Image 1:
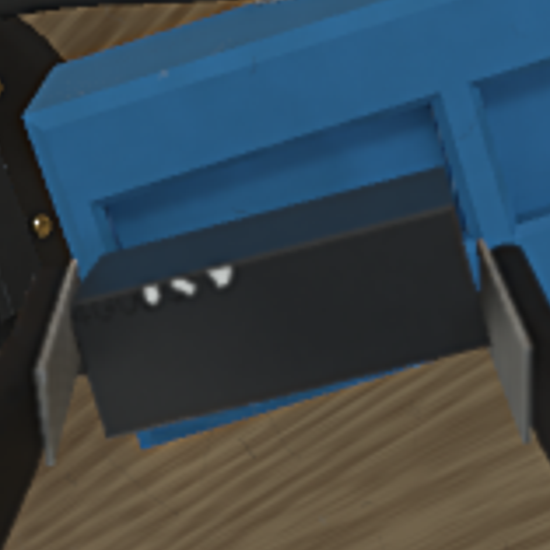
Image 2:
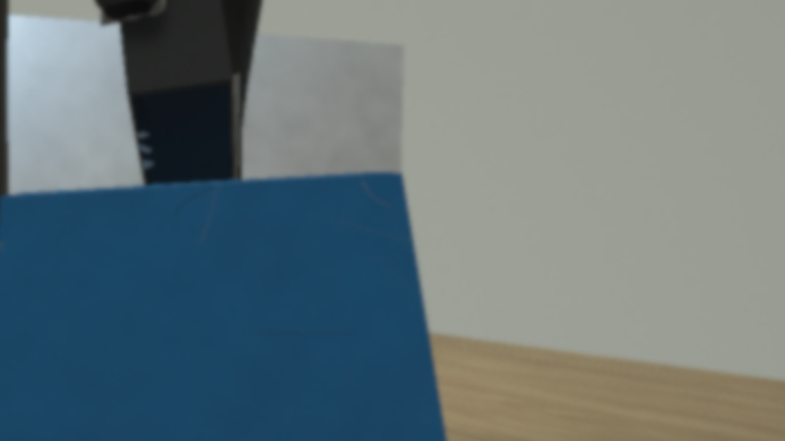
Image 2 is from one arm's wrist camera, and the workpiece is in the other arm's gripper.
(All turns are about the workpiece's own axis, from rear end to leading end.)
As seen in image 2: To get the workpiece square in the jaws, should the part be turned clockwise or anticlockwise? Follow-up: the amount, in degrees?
anticlockwise, 13 degrees
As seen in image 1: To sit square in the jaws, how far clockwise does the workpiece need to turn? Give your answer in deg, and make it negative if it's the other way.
13
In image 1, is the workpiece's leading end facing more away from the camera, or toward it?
away
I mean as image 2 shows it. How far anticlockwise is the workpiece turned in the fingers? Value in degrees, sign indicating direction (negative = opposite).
-13
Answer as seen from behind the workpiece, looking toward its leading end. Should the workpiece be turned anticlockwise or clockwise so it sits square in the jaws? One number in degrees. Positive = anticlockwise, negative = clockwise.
-13
